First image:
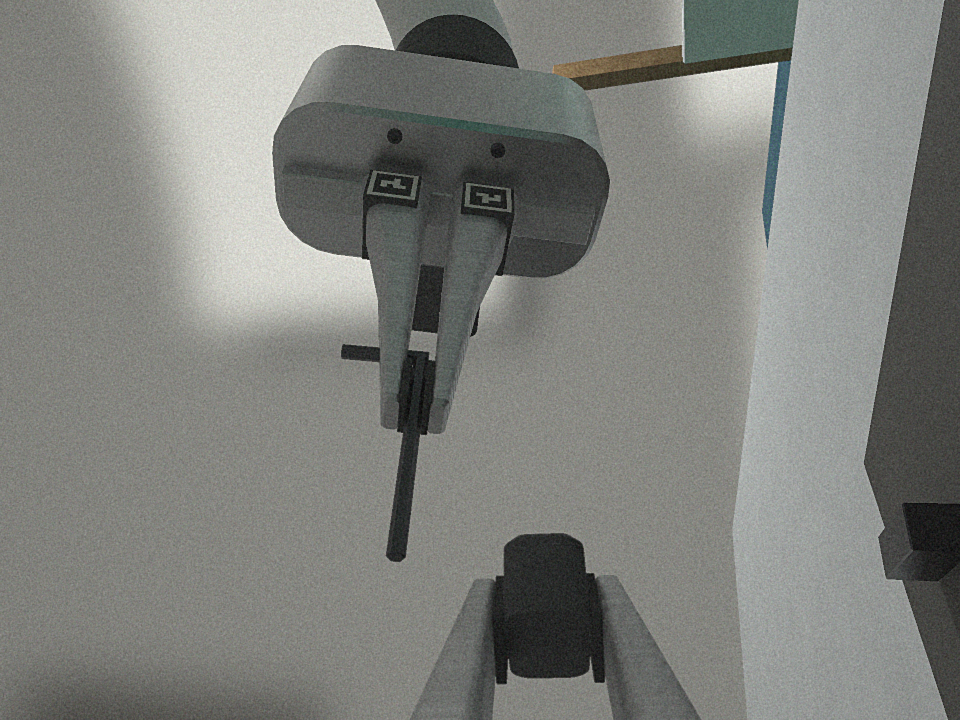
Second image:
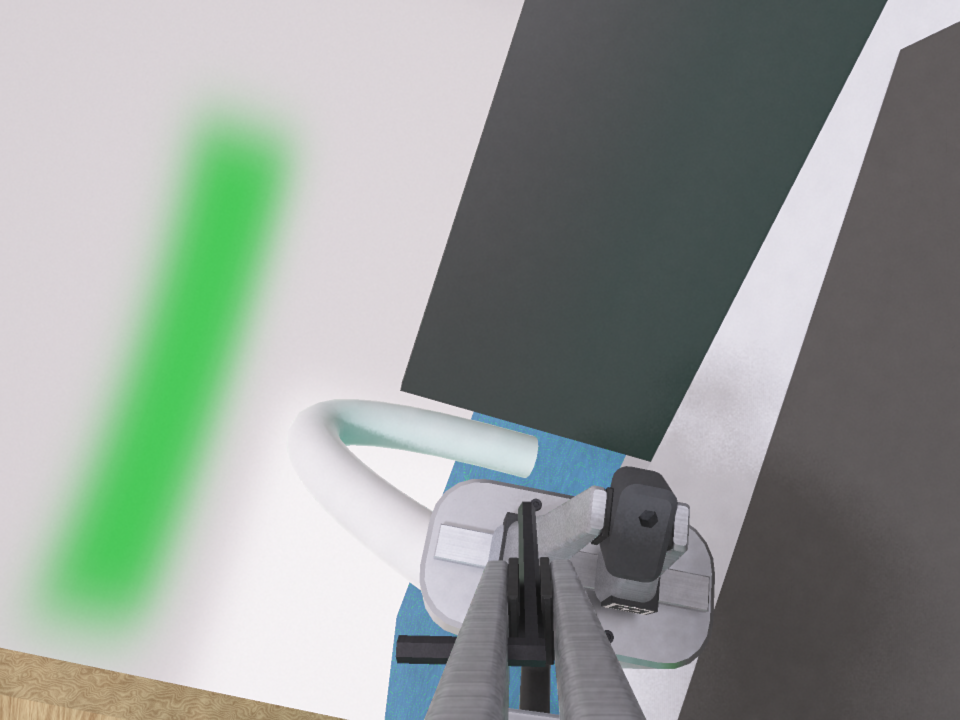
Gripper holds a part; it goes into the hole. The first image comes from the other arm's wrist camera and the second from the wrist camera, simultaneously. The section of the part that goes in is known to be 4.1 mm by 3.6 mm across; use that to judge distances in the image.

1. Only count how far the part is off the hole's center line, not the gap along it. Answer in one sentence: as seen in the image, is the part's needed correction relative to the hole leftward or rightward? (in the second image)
Its needed correction is rightward.

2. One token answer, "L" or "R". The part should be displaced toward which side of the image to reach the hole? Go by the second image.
R

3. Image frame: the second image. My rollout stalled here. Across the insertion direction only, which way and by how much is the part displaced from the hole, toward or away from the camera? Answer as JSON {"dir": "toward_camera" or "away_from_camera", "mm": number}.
{"dir": "toward_camera", "mm": 12.0}

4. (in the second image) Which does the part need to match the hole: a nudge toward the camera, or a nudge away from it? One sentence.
It needs a nudge away from the camera.

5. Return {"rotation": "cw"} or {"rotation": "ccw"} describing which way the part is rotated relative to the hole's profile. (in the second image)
{"rotation": "ccw"}

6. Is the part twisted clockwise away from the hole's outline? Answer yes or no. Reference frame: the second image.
No
